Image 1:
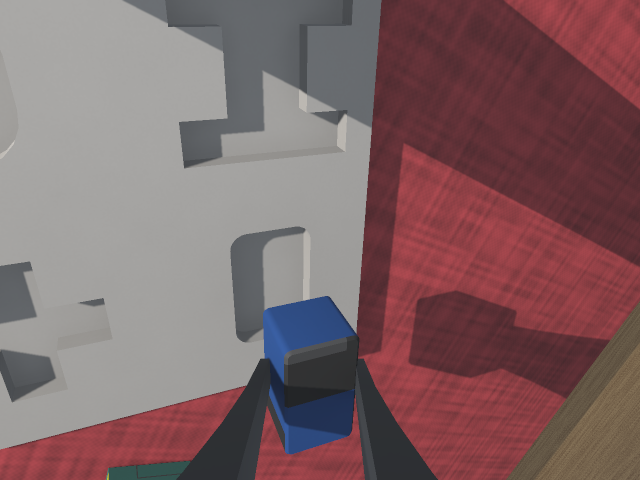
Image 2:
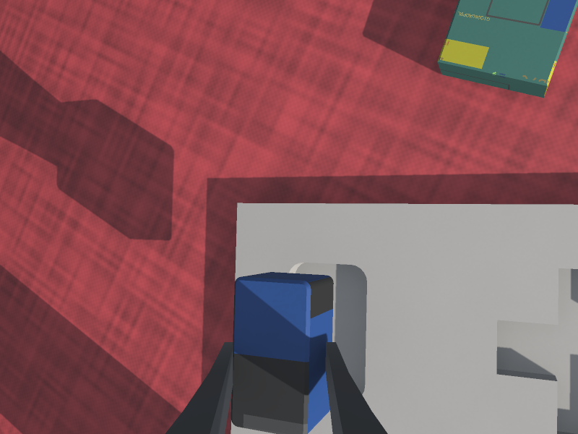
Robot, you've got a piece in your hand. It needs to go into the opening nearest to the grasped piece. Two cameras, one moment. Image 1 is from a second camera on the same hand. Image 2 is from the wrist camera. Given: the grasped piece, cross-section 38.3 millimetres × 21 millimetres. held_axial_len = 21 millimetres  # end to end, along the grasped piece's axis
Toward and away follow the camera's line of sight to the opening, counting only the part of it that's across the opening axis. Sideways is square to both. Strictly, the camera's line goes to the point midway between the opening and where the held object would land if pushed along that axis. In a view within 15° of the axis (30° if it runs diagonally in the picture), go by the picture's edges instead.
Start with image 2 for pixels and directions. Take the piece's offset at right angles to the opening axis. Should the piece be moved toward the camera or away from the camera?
away from the camera
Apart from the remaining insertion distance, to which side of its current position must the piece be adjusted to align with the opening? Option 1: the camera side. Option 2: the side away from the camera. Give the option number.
2
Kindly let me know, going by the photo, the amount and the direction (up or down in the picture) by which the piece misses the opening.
Up, 1.2 mm
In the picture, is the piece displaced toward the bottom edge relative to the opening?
No
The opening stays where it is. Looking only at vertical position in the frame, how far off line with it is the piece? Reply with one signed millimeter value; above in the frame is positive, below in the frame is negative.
+1.2 mm
